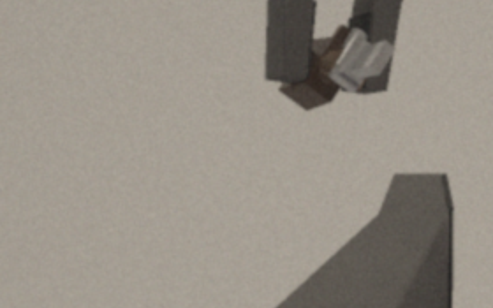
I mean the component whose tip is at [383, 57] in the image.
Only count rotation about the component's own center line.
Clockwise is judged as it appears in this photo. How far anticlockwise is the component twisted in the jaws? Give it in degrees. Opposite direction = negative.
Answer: -28

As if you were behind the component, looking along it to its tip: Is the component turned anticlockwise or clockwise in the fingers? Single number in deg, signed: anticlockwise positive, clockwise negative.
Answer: 28

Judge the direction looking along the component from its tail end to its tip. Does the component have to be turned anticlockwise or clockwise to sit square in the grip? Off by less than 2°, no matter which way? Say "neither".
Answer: clockwise

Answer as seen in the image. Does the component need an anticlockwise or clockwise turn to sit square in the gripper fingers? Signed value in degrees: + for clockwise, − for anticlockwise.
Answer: -28
